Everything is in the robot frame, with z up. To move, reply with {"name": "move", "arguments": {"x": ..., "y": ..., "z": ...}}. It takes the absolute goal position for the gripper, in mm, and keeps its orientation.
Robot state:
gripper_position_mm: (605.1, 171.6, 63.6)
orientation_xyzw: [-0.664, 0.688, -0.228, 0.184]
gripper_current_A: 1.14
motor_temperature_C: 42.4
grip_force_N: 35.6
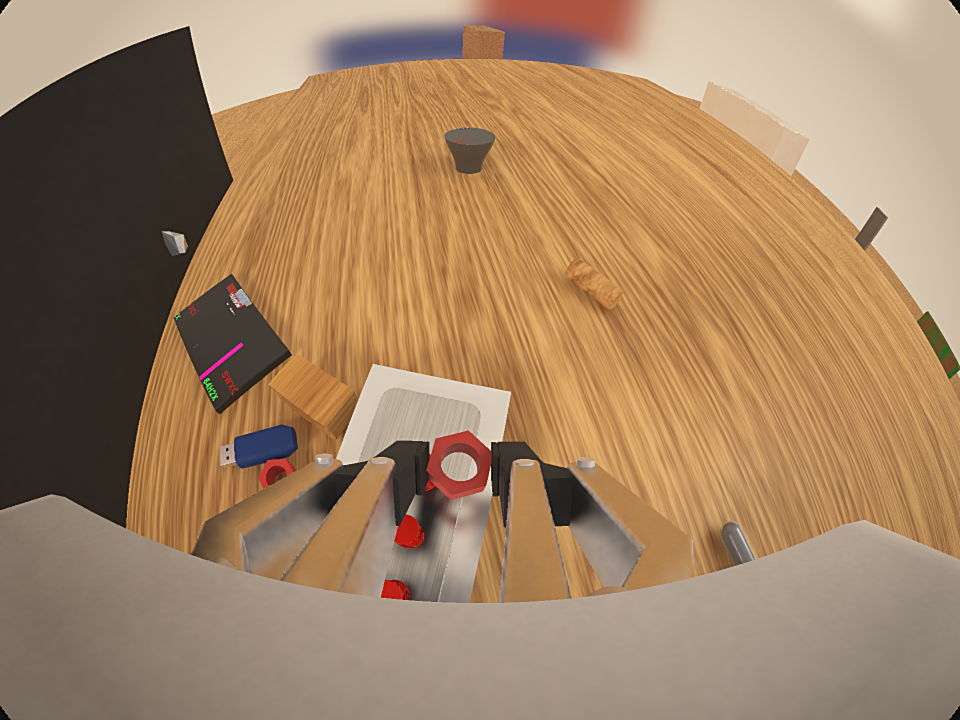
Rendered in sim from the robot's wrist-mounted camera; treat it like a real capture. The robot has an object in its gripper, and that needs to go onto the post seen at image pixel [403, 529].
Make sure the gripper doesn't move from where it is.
{"name": "move", "arguments": {"x": 605.1, "y": 171.6, "z": 63.6}}
